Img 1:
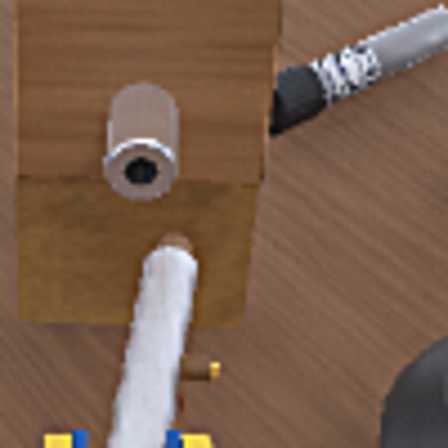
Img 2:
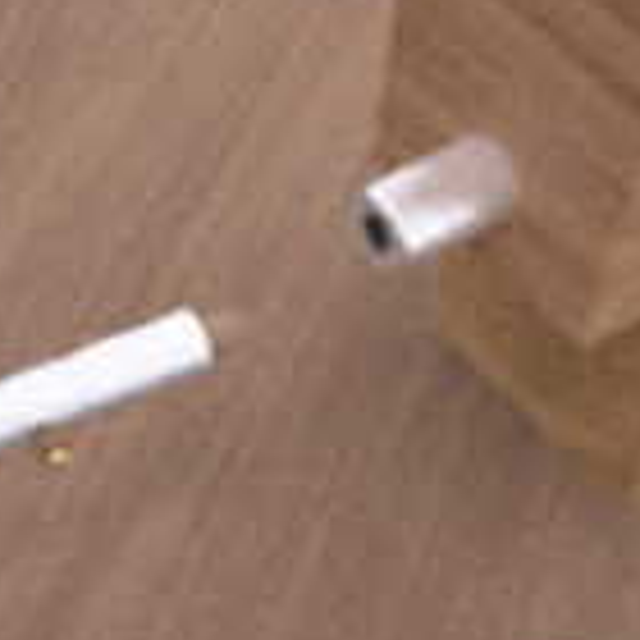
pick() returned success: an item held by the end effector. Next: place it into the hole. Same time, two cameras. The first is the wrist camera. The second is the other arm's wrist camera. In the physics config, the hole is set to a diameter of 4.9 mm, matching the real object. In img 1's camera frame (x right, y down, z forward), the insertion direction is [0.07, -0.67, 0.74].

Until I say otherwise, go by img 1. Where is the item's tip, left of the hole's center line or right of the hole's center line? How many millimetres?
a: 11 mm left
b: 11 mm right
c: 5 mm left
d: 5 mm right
d
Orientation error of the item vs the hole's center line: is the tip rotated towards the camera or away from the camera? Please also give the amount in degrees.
Away, 1°
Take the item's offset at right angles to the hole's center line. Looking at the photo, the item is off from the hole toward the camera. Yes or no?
Yes
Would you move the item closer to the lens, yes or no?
No
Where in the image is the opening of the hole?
(141, 172)
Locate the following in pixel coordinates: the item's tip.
(174, 246)
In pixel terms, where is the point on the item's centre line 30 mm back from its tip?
(149, 385)
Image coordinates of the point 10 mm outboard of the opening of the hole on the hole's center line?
(140, 208)
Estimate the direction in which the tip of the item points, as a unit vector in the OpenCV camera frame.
[0.17, -0.65, 0.74]
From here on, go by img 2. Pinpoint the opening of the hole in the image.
(376, 233)
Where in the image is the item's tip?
(237, 324)
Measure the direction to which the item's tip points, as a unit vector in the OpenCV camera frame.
[0.87, -0.37, 0.33]
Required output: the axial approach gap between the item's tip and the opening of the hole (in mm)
24 mm
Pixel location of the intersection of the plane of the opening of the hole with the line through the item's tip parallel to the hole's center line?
(405, 237)
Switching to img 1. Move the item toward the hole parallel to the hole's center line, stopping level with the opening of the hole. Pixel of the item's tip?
(174, 153)
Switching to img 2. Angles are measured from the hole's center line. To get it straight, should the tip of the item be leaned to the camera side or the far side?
Lean it 3° to the far side.
